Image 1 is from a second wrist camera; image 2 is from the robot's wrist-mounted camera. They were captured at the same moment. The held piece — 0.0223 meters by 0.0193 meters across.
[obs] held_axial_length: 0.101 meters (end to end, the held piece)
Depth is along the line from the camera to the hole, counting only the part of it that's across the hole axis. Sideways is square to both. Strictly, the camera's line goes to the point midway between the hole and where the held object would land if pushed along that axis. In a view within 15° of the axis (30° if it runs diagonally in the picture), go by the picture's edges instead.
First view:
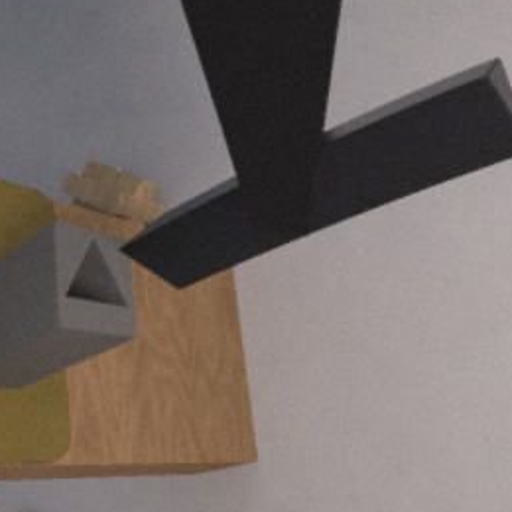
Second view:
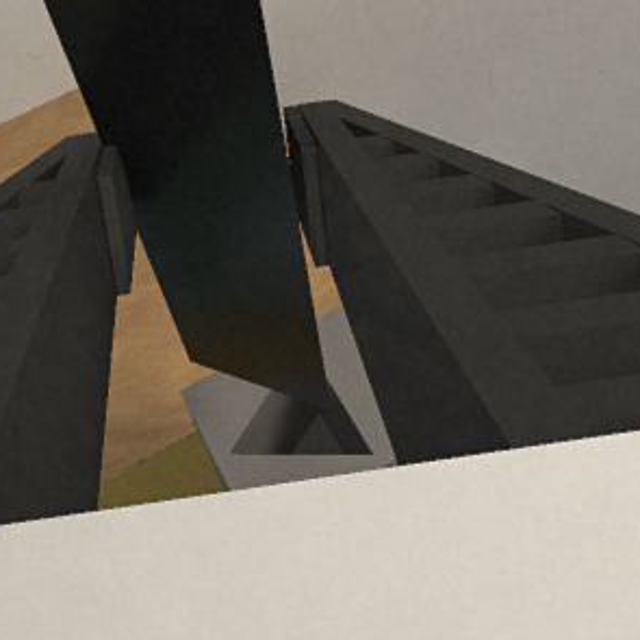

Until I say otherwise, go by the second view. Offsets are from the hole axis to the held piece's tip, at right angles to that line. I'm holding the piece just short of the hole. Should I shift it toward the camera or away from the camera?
I should shift it toward the camera.
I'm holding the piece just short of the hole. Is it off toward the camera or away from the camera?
It's off away from the camera.
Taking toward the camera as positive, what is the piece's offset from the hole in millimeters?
-1.6 mm
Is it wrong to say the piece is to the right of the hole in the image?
Yes
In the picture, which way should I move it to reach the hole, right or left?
right
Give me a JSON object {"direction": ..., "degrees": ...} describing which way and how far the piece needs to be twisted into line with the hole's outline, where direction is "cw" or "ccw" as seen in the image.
{"direction": "ccw", "degrees": 20}
